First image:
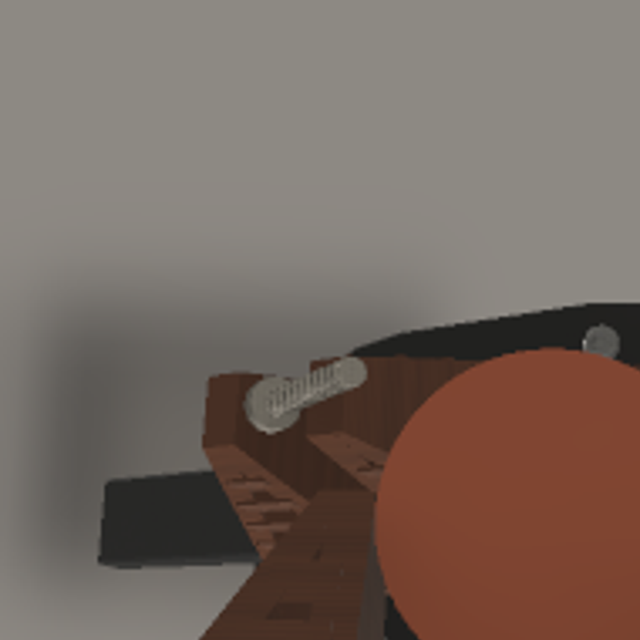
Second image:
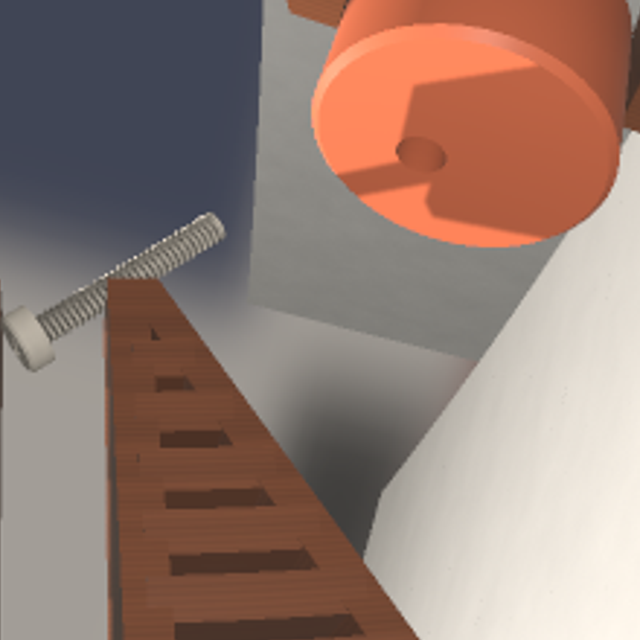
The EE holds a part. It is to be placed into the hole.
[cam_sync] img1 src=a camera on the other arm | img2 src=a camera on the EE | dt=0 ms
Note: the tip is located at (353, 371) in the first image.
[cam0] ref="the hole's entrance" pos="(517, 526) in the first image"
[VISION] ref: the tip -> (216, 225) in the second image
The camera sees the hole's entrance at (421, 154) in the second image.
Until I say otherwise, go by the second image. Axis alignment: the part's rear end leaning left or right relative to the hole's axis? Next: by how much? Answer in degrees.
33 degrees left

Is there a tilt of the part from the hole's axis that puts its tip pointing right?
Yes

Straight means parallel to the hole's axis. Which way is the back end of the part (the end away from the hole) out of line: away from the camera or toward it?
Away from the camera

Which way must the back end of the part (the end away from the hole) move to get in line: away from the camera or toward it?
Toward it

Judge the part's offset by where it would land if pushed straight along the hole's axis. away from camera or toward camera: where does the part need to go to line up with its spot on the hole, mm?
toward camera, 15.3 mm
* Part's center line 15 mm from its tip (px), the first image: (292, 396)
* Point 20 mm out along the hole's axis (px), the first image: (522, 557)
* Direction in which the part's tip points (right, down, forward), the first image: [0.55, -0.20, -0.81]
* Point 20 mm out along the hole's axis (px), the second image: (360, 356)
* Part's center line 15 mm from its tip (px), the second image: (82, 306)
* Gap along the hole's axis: 3.5 mm
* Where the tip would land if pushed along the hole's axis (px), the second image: (228, 197)
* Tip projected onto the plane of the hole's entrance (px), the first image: (347, 360)
